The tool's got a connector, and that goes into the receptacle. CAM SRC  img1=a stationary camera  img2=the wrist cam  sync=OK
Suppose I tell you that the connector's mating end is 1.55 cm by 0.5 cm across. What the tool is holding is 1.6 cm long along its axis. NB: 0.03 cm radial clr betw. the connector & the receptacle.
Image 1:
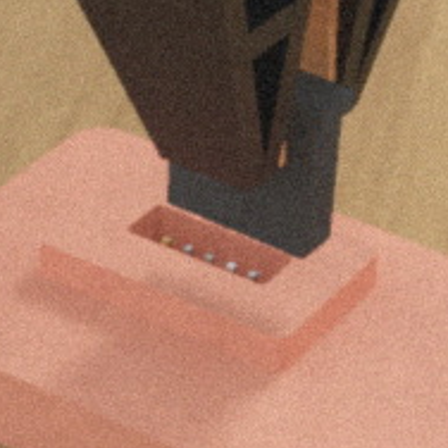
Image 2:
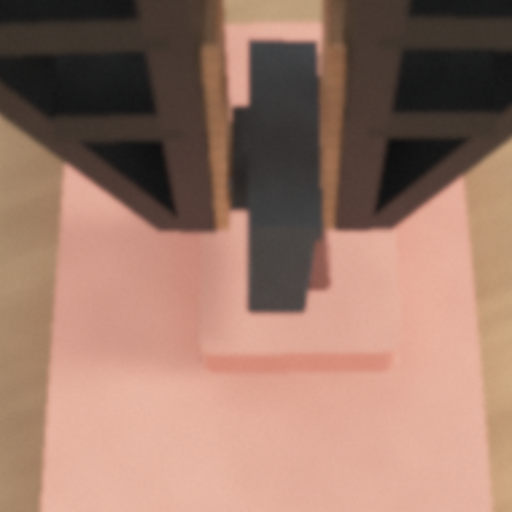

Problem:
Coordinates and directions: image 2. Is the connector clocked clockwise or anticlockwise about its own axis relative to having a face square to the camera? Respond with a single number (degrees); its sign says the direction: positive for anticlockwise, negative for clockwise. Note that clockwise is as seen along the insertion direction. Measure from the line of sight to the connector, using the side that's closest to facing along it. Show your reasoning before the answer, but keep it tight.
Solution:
Across its leading end, its midline runs from (246, 233) to (304, 234)
Square to the camera, that would run from (246, 231) to (304, 236)
So it's rolled about 5° anticlockwise
Final answer: 5

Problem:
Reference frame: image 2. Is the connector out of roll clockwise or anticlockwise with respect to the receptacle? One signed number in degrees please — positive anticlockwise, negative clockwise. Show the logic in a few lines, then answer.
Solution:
Across its leading end, its midline runs from (246, 233) to (304, 234)
Matched to the receptacle, that would run from (246, 233) to (304, 234)
So it's rolled about 0°
Final answer: 0

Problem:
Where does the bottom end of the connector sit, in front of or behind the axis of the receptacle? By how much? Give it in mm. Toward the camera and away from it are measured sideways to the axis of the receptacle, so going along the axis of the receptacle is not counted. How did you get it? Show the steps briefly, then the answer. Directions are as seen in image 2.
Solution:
Image 2: leading end at (275, 234), receptacle at (297, 214)
Image 1: leading end at (247, 221), receptacle at (209, 243)
Let g be the gap along the axis, d the offset away from image 2's camera, and s the offset to the right in image 2
s ≈ -2.0 mm
In image 2 it looks -1.7 mm out along the axis: 0.52 g + 0.85 d + 0.01 s = -1.7
In image 1 it looks 2.1 mm out along the axis: 0.82 g + 0.33 d + 0.47 s = 2.1
Solving: g = 6.0 mm, d = -5.6 mm
Final answer: 5.6 mm in front

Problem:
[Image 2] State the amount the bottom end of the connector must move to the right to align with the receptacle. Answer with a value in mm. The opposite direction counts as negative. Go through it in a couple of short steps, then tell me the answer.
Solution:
Leading end at (275, 234), receptacle at (297, 214)
Gap along the axis ≈ 6.1 mm
Pushed straight in, it lands at (275, 268)
Its miss has a component of 21.7 px to the left
Scale that way ≈ 10.99 px/mm
Offset = 21.7 / 10.99 = 2.0 mm
Final answer: 2.0

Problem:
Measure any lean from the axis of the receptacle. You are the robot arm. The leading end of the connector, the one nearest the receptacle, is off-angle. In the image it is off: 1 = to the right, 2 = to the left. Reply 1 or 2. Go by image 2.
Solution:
2

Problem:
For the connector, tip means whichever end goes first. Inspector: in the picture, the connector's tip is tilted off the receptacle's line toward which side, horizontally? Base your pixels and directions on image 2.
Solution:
Left
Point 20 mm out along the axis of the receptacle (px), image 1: (212, 66)
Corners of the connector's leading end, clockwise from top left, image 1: (164, 204), (194, 182), (332, 239), (303, 262)
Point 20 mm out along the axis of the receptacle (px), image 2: (300, 83)
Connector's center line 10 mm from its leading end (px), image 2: (280, 172)
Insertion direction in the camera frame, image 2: [0.03, 0.45, 0.89]
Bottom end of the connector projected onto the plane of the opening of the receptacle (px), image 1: (246, 274)
